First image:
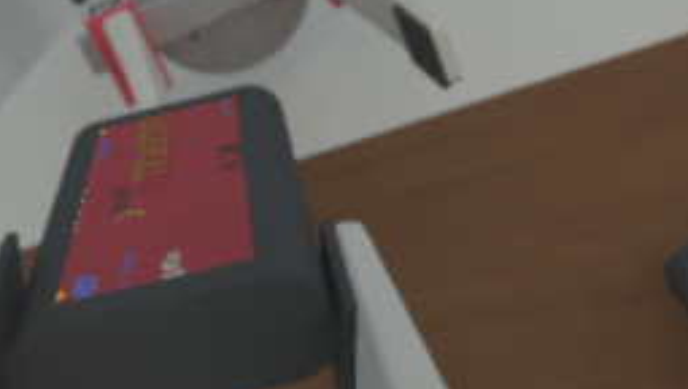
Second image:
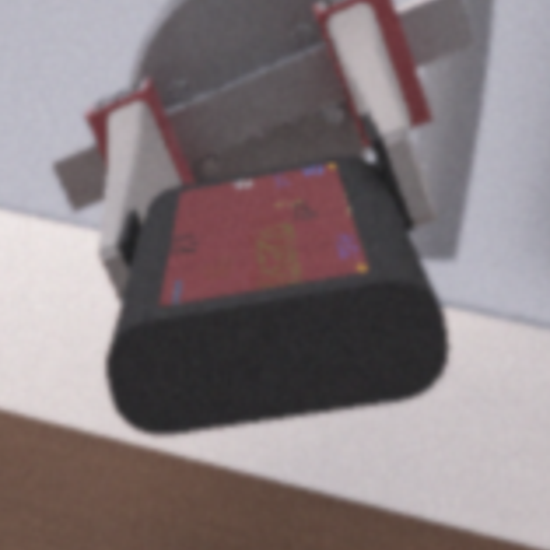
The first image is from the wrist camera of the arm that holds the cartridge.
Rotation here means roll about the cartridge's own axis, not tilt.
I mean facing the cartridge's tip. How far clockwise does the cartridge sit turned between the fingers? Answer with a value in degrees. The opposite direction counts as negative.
12
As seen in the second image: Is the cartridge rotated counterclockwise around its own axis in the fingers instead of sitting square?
no
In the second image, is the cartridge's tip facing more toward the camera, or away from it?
toward
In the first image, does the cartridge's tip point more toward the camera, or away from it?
away
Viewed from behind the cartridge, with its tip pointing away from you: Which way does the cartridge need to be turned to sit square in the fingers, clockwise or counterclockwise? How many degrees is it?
clockwise, 12°
